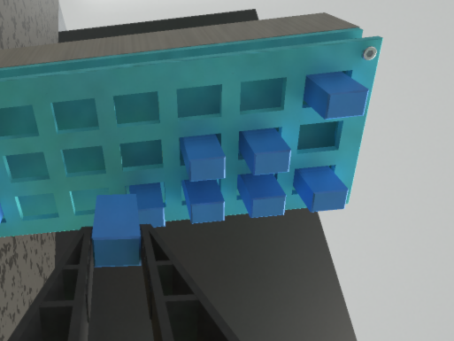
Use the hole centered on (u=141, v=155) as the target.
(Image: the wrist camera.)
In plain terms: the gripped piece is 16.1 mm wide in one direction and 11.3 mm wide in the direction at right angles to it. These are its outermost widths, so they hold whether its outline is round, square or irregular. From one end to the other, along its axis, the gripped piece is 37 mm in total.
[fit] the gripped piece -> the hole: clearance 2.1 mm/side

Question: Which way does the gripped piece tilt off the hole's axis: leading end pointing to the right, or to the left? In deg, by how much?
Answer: Left, 1°

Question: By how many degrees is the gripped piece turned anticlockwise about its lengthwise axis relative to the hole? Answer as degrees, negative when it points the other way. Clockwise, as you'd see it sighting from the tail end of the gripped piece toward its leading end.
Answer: -5

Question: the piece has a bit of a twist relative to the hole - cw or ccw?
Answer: cw

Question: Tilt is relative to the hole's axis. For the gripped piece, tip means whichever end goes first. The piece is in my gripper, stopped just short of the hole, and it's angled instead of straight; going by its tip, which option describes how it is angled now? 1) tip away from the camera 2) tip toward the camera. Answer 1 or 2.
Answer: 1

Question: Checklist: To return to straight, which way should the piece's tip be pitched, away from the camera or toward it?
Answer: The tip should be pitched 10° toward the camera.

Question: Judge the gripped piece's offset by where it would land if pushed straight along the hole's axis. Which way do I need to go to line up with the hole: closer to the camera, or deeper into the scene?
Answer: Closer to the camera.

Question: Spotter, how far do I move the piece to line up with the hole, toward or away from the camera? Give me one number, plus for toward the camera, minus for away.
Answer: +3 mm

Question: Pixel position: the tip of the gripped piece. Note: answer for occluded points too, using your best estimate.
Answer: x=116, y=206

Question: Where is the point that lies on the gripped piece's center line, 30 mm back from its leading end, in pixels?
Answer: x=116, y=242

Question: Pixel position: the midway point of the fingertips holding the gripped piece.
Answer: x=116, y=236

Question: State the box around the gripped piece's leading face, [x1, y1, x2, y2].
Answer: [98, 194, 134, 217]

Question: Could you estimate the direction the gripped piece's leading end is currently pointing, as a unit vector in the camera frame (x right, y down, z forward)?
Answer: [-0.03, -0.37, 0.93]

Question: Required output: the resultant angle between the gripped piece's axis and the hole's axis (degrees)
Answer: 10°
